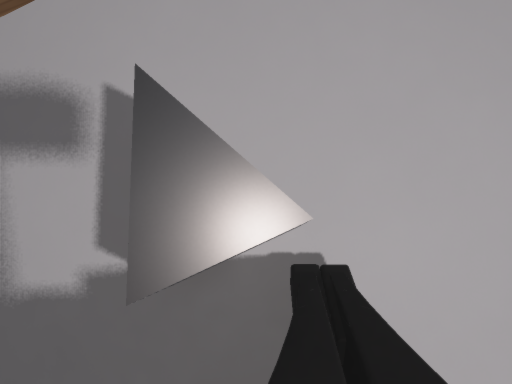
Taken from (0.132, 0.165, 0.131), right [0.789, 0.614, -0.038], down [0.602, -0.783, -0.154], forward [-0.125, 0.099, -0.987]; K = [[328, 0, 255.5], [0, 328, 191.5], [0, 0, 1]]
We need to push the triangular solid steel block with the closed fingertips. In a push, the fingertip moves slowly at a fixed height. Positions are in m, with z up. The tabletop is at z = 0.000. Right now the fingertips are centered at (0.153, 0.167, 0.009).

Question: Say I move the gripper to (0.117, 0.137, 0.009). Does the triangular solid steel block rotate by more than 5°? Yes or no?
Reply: Yes
